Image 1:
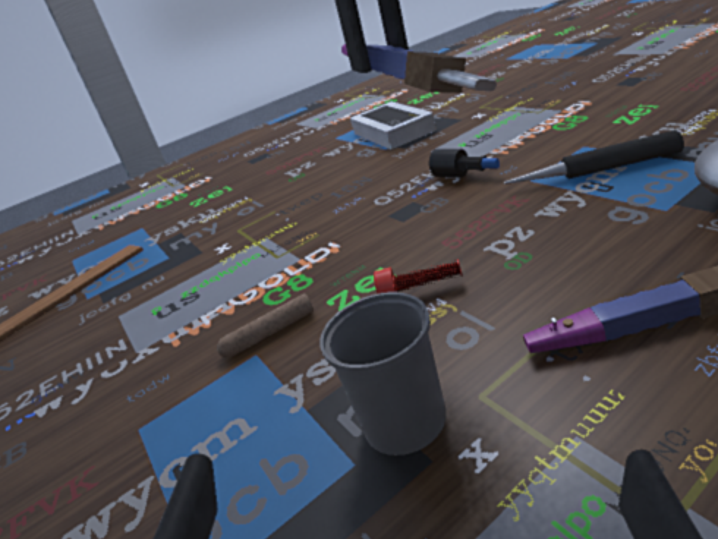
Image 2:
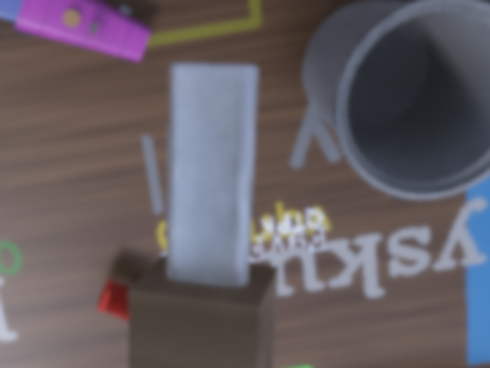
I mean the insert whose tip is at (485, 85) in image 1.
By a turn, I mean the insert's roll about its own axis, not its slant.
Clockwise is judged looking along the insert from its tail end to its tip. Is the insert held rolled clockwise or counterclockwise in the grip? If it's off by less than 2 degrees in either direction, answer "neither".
counterclockwise
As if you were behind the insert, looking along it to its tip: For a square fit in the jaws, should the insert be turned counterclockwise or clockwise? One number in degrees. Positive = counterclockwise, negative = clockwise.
-19
